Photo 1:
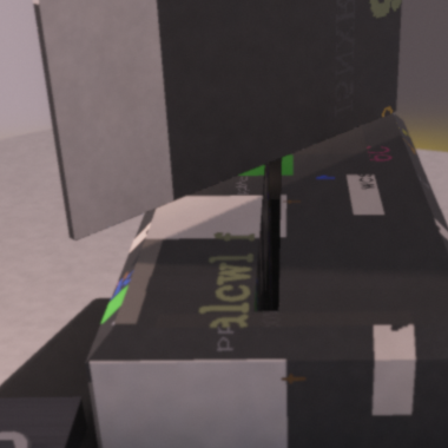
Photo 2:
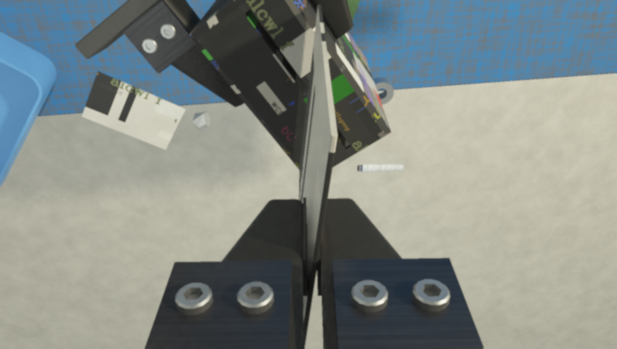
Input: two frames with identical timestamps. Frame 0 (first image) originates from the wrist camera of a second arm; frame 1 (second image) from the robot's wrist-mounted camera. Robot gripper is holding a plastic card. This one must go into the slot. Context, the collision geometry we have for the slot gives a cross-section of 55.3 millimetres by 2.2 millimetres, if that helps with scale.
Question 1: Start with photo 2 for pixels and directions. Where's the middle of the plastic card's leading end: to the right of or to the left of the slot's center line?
Right

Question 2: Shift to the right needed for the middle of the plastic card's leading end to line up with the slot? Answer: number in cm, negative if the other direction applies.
-0.25

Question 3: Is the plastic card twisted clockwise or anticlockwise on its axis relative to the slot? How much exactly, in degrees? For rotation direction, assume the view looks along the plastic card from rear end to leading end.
Clockwise, 41 deg

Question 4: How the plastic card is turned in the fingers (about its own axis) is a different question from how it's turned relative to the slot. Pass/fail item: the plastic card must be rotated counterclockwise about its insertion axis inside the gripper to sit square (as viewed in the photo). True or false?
True

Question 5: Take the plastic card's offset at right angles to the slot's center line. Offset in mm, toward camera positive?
-1.7 mm

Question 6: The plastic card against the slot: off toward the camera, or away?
away
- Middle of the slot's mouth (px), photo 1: (272, 188)
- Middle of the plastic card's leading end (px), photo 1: (263, 164)
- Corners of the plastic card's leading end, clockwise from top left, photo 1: (81, 234), (385, 113), (390, 114), (87, 237)
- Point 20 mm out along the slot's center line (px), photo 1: (267, 11)
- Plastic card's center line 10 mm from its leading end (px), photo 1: (261, 80)
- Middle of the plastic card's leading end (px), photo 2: (309, 92)
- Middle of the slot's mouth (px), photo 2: (301, 84)
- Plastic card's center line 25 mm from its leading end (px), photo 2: (309, 125)
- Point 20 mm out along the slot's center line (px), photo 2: (300, 109)
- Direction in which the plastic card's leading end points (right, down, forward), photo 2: [0.00, -0.51, 0.86]
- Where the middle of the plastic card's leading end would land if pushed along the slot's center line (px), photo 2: (309, 90)
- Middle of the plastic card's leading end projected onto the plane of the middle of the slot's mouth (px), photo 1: (264, 180)
